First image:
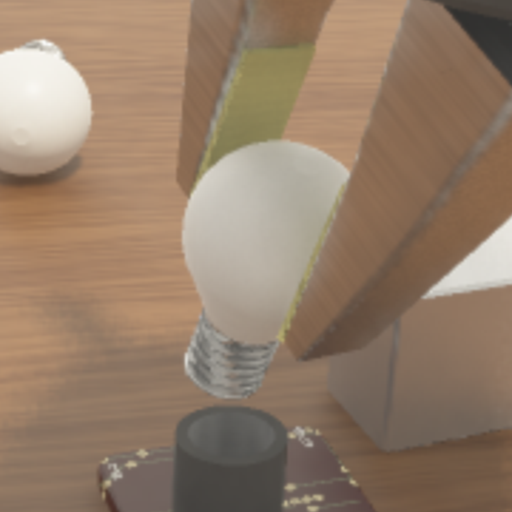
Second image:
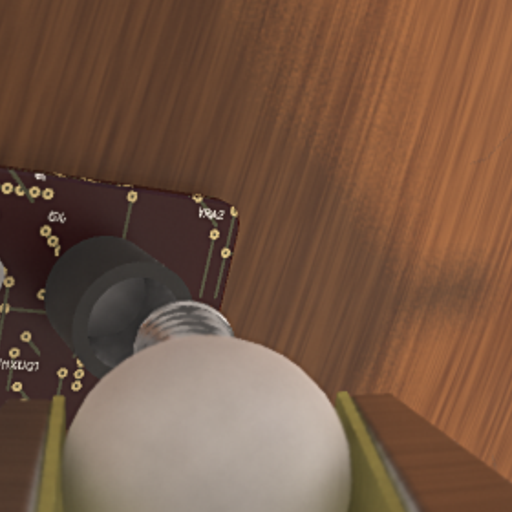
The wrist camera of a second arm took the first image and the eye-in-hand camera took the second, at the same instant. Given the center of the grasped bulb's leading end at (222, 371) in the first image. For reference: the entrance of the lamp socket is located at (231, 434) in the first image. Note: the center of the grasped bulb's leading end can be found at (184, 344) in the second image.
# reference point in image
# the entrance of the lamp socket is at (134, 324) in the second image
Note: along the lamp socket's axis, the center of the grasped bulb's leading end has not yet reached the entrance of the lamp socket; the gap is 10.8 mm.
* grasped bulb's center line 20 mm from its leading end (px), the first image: (256, 287)
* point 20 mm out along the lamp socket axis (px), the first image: (238, 330)
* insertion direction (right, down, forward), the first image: [-0.09, 0.91, 0.40]
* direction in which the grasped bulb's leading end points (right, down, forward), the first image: [-0.34, 0.74, 0.58]
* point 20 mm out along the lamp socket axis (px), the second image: (191, 378)
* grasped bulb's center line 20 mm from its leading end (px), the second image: (196, 420)
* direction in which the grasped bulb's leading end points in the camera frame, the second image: [0.00, -0.29, 0.96]
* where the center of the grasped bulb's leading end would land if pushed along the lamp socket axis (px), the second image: (154, 318)
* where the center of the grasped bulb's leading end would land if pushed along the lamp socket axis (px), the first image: (219, 426)
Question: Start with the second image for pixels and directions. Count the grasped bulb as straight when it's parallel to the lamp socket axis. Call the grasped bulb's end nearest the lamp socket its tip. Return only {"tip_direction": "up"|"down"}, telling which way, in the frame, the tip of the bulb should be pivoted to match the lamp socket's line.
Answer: {"tip_direction": "down"}
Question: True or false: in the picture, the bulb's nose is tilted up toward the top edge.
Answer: True
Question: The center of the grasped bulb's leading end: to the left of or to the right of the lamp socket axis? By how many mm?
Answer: 3.1 mm right
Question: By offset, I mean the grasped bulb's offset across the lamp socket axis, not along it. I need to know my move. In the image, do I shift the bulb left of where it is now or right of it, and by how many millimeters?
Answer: Left of it, 3.1 mm
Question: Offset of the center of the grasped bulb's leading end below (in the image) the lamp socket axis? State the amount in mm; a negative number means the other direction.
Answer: -0.6
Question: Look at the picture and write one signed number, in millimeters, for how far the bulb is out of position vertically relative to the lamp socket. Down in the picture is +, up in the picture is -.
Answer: -0.6 mm
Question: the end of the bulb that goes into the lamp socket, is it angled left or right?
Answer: right
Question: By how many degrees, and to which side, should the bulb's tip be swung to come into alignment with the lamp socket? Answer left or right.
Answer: 20 degrees, left
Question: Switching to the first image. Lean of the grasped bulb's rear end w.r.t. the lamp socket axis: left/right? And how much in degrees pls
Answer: 14 degrees right
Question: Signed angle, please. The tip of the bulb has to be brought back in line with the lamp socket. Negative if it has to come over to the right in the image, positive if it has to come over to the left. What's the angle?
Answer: -14°
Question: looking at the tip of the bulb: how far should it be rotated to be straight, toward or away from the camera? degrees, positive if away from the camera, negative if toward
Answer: -15°
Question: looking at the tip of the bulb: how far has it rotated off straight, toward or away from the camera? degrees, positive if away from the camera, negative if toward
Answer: +15°
